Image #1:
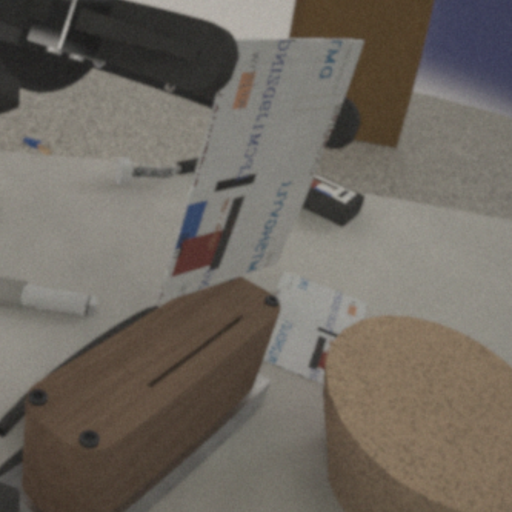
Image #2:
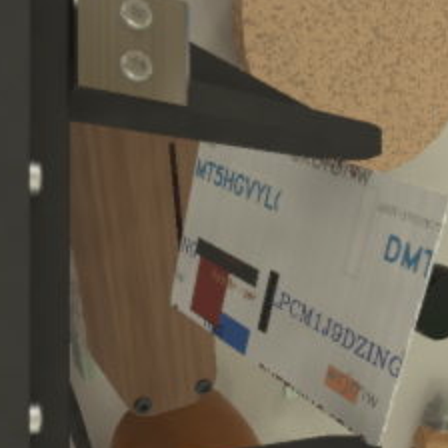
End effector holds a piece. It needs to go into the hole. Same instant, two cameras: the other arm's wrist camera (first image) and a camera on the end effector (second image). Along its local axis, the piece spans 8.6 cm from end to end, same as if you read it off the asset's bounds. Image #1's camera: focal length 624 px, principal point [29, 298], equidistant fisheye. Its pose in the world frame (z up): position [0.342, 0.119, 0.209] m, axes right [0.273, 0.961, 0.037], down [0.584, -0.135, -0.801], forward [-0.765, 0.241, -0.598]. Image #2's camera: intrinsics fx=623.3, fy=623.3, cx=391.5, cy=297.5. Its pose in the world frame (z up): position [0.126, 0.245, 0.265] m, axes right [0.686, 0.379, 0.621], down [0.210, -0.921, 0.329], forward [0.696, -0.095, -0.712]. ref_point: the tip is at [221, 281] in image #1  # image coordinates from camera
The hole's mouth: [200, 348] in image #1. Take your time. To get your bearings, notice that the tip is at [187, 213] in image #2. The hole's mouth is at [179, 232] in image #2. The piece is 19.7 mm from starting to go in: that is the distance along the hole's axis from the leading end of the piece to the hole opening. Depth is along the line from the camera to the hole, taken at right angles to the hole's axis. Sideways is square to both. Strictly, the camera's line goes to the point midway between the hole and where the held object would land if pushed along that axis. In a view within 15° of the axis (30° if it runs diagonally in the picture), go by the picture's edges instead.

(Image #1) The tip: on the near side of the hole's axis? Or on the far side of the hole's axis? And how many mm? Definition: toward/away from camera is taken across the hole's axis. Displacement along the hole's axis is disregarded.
12.1 mm to the far side

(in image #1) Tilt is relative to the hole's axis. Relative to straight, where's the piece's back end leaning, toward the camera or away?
It's leaning toward the camera.

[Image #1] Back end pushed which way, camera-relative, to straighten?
Away from the camera.

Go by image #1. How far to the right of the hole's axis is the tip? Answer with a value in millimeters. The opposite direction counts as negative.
1.1

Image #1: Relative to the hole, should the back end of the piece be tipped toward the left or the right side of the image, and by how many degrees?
Toward the left side, 5 degrees

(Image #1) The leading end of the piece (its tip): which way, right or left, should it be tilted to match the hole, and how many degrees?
Right, 5°

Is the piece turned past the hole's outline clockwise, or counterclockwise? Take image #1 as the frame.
clockwise

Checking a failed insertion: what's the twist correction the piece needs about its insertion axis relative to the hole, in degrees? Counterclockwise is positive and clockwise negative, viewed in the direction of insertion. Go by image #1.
15°

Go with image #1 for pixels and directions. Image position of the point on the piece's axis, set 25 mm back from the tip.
[243, 222]

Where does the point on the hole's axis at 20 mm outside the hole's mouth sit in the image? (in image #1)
[213, 300]

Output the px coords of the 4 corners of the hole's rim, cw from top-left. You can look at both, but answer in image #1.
[147, 384], [240, 315], [244, 317], [152, 387]

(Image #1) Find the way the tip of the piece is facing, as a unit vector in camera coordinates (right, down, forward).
[-0.08, 0.71, 0.70]

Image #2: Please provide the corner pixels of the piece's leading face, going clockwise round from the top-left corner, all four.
[203, 121], [206, 121], [173, 298], [170, 298]

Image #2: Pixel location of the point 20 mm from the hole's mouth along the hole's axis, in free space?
[205, 249]

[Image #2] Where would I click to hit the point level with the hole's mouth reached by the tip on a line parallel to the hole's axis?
[162, 198]

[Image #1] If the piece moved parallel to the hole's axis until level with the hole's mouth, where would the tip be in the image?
[209, 328]

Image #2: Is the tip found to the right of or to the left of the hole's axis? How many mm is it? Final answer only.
3.7 mm left

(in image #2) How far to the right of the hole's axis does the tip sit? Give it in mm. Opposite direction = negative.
-3.7

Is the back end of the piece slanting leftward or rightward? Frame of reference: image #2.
It slants rightward.

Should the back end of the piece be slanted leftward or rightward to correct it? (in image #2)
It should be slanted leftward.

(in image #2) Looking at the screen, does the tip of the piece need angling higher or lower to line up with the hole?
Lower

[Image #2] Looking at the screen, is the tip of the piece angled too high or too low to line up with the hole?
Too high
